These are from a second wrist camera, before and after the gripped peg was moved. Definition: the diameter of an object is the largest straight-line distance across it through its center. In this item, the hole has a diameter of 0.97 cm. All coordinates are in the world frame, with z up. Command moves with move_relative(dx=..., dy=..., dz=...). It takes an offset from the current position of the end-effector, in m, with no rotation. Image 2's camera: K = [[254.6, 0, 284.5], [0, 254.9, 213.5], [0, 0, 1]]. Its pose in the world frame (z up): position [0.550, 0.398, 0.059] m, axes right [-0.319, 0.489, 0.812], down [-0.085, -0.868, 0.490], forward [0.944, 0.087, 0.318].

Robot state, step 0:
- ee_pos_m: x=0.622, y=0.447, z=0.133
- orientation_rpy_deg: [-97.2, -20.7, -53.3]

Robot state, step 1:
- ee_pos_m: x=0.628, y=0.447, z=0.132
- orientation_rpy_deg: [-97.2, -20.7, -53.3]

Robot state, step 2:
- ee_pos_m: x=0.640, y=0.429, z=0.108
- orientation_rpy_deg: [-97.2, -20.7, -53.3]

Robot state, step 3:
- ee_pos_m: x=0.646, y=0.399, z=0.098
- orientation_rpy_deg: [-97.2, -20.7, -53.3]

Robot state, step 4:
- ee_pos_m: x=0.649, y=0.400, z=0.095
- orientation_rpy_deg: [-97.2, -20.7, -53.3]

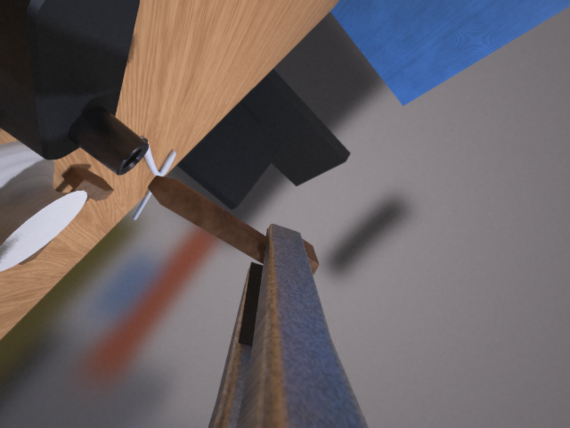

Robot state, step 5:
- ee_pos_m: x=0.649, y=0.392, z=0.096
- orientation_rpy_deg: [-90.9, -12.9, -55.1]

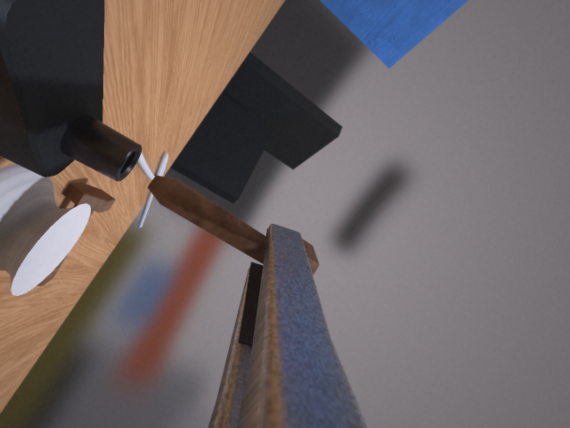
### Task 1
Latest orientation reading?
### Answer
[-90.9, -12.9, -55.1]
